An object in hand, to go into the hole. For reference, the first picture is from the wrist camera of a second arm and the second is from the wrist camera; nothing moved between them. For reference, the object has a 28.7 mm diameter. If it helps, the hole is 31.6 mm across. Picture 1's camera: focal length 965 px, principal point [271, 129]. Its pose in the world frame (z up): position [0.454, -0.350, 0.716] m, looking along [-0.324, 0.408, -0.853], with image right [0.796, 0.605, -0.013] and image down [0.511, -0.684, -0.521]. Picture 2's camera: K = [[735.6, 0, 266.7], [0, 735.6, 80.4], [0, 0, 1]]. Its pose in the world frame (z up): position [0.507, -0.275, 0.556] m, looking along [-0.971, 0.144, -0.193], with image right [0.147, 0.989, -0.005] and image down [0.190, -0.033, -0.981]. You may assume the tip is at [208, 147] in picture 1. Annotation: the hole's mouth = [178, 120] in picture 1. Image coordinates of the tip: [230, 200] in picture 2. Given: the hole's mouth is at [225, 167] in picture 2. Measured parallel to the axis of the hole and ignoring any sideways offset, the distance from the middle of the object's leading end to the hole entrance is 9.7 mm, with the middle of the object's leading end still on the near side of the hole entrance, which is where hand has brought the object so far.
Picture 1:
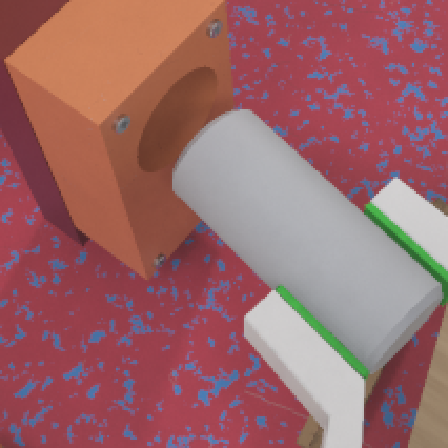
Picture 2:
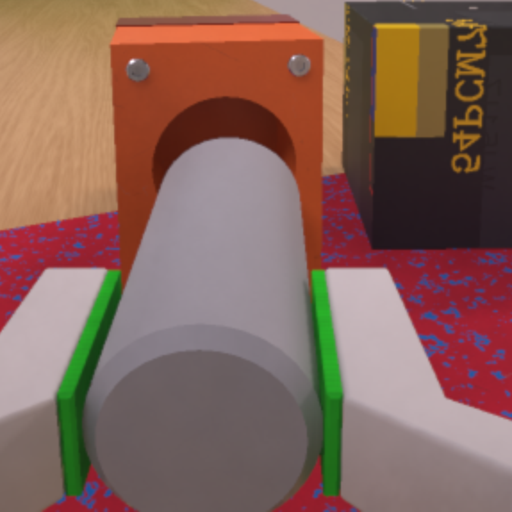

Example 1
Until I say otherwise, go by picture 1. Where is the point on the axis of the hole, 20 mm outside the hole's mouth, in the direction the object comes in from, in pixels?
[239, 160]

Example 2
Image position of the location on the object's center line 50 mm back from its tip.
[349, 281]

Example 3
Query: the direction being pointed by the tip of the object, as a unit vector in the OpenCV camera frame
[-0.70, -0.64, 0.33]

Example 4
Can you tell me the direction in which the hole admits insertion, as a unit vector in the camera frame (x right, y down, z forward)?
[-0.80, -0.51, 0.32]

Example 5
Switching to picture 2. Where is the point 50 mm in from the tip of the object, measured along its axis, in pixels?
[212, 347]

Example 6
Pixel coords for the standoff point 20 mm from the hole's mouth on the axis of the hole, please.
[234, 199]

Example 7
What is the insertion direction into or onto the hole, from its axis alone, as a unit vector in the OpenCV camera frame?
[-0.15, -0.19, 0.97]

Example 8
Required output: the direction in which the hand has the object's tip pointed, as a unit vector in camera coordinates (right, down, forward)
[0.00, -0.25, 0.97]

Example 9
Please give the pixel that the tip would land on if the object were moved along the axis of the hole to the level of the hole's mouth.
[225, 185]

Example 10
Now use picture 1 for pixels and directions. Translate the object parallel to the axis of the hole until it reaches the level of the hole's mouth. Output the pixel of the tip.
[180, 128]

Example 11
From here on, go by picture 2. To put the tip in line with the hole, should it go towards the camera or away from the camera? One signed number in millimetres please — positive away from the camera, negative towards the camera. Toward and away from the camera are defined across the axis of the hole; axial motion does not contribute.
-4.0

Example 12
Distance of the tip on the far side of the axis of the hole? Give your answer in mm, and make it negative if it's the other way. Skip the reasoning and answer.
4.0

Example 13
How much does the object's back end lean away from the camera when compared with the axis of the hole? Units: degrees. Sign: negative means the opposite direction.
1

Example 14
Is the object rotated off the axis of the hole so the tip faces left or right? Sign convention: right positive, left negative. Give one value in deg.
9

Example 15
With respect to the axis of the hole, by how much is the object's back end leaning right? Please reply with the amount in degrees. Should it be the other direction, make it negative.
-9

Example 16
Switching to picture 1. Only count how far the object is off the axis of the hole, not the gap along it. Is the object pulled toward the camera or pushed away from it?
pushed

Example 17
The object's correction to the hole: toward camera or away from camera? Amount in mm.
Toward camera, 3.8 mm.
